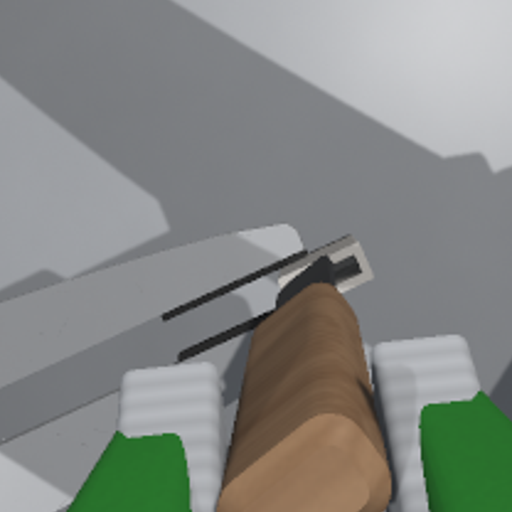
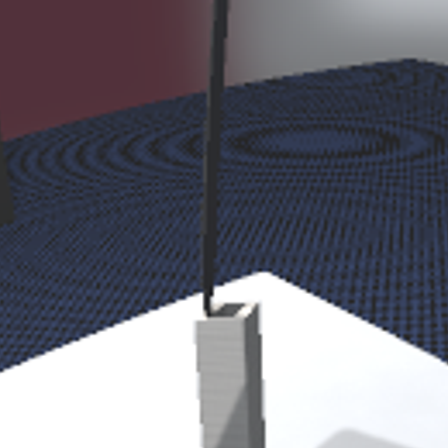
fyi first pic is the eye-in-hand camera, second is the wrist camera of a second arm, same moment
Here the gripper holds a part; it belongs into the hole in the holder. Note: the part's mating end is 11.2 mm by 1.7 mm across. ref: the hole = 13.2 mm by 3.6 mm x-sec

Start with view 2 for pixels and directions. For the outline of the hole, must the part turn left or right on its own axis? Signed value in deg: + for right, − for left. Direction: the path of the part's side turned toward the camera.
-13.5

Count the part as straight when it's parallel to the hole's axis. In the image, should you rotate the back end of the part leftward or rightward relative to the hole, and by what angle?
Leftward, 3.7°

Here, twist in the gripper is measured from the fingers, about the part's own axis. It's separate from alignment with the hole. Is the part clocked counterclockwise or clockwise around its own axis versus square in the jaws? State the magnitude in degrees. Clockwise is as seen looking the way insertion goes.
Counterclockwise, 31.4°

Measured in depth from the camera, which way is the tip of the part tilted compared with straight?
Away from the camera

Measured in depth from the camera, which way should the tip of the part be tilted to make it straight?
Toward the camera

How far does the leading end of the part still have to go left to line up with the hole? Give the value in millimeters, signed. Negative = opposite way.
-3.1

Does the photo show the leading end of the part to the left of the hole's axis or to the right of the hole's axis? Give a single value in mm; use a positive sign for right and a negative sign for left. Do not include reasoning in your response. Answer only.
-3.1

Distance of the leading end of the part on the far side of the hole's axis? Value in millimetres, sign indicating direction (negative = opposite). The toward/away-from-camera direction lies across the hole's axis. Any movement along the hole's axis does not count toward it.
-2.4

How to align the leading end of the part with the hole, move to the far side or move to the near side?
Far side

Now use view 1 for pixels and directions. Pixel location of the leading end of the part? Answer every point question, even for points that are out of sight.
[305, 271]

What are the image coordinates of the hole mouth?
[325, 278]

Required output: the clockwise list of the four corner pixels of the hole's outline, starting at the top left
[288, 284], [354, 254], [362, 272], [296, 303]

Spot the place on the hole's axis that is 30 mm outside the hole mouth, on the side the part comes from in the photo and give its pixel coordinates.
[329, 291]

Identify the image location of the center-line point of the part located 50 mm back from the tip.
[304, 323]

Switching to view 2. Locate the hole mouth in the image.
[228, 309]

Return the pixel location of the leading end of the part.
[206, 310]

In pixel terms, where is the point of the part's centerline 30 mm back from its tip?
[214, 97]

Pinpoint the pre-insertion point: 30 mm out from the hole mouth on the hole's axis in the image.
[223, 102]

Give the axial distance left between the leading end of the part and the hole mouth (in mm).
0.4 mm

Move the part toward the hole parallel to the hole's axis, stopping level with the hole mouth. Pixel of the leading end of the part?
[207, 313]

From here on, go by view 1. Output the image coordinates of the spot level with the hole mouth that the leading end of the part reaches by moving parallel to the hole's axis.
[305, 271]

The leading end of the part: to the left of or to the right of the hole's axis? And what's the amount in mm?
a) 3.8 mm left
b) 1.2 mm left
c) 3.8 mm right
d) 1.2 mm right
a

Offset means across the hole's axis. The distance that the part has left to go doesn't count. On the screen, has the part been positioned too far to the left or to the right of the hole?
It has been positioned too far to the left.
